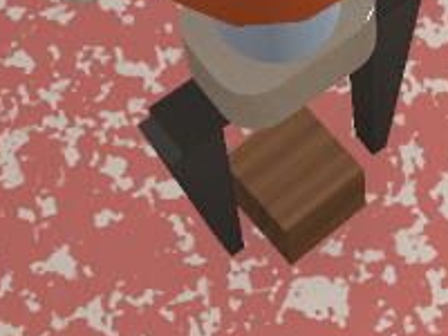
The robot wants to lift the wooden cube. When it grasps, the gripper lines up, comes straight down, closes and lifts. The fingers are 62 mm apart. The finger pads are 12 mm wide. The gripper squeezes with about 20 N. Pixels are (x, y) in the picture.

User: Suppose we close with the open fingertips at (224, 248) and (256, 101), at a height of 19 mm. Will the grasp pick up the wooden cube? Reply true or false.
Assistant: false
